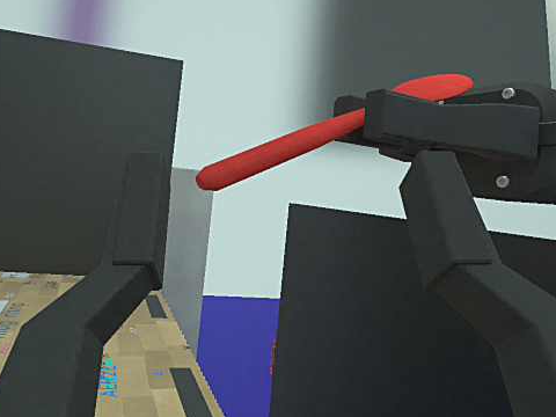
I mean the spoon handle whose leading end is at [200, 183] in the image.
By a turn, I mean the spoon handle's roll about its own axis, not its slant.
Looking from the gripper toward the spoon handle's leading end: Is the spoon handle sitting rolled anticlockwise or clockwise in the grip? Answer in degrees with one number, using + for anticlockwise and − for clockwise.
16

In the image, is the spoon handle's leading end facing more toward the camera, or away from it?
toward

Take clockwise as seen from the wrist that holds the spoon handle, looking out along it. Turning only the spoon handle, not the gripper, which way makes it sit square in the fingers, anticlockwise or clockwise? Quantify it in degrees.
clockwise, 16 deg

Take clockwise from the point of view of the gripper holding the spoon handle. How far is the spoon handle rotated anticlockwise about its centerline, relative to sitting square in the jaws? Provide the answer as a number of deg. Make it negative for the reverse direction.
16
